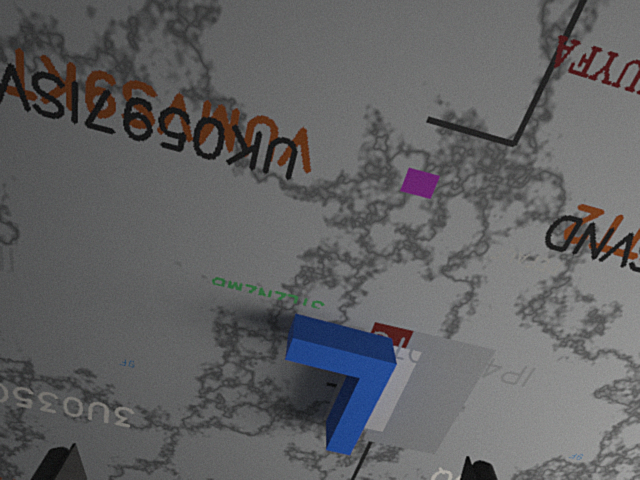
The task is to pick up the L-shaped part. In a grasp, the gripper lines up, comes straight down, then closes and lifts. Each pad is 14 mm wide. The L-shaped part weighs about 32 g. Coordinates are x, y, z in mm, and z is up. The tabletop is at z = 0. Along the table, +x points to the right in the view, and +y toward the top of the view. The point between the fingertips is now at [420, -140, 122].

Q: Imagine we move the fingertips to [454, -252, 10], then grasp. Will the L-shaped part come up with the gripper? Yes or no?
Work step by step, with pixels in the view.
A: Open fingertips: [279, 417] and [441, 422]
Their height above the table: 10 mm
Way in: clear.
The fingers overlap it by 10 mm from their tips.
Width at the pads: 16 mm
Once gripped, the pads press on it head-on.
Weight: about 32 g
Center of mass: [347, 378], 33 mm horizontally from the middle of where it's gripped
The pads can hold that.
Answer: Yes
